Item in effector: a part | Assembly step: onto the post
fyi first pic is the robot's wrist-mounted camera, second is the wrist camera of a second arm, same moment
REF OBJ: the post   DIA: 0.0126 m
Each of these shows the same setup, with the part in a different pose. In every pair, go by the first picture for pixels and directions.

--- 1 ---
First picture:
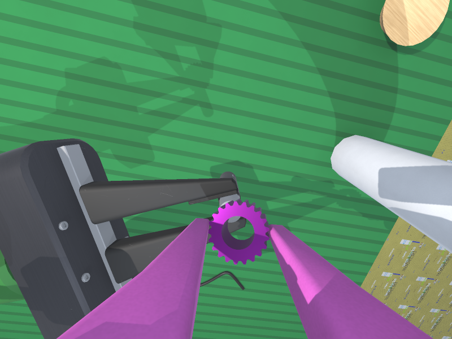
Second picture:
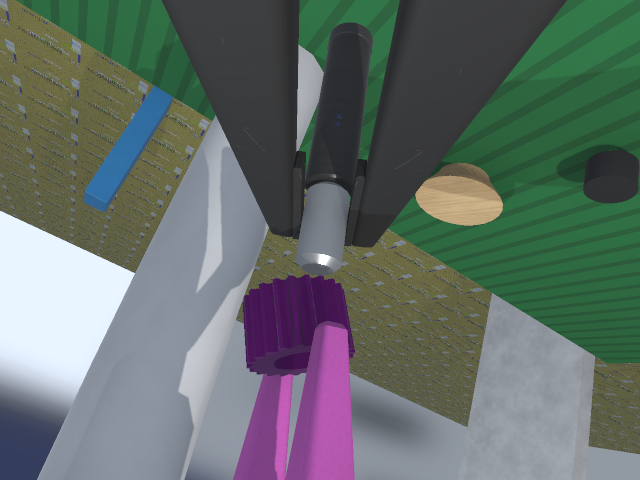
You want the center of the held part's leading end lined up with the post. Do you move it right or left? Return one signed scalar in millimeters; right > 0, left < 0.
-5
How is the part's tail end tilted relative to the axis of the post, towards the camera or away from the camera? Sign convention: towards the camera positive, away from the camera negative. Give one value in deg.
15
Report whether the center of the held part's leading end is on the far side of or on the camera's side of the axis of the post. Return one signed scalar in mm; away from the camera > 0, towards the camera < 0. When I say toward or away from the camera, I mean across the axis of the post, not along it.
5
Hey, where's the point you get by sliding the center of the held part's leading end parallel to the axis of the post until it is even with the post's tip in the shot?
(240, 220)
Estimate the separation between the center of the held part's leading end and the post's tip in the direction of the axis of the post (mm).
7 mm

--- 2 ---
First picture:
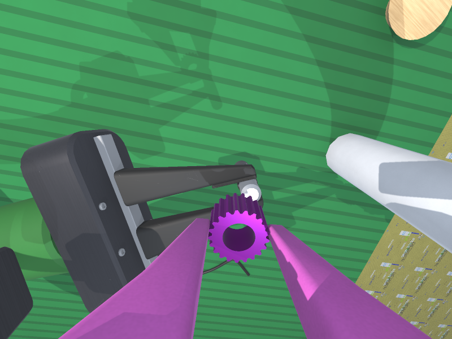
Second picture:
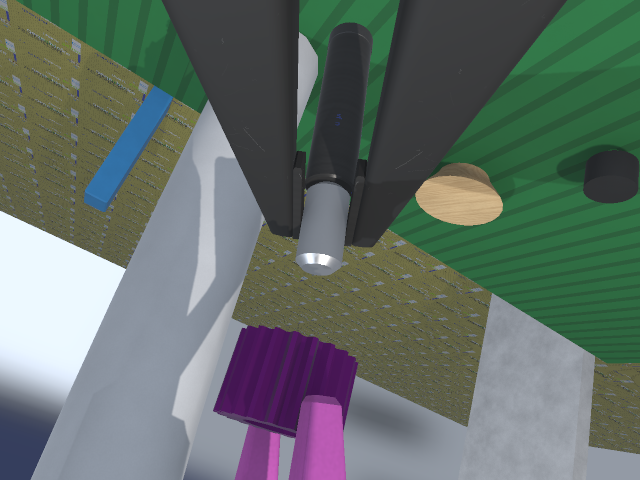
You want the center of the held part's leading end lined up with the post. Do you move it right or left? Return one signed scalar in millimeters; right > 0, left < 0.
11
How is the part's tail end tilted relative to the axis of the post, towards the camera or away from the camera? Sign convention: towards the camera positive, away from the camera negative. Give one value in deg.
-7
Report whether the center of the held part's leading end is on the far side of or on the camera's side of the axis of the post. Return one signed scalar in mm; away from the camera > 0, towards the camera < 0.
2
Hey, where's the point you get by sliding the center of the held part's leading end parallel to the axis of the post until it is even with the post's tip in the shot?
(235, 201)
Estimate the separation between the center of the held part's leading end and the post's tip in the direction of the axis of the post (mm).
24 mm

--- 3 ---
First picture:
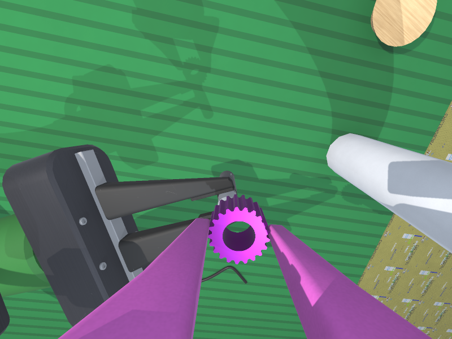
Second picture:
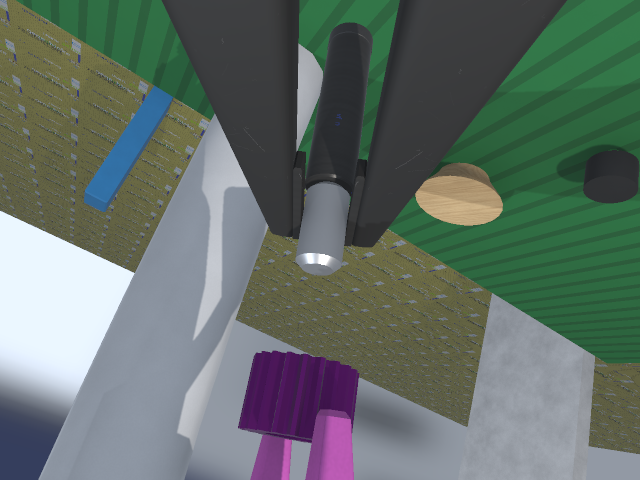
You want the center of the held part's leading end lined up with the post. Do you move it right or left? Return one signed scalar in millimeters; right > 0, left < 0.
-5
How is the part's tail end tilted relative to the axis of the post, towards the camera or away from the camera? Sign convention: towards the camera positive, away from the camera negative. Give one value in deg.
-2
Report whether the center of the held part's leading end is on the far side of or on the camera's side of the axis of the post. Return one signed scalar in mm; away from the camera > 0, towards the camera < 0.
-2
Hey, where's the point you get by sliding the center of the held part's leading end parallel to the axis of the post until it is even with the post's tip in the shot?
(235, 204)
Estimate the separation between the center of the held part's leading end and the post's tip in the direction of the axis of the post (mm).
24 mm
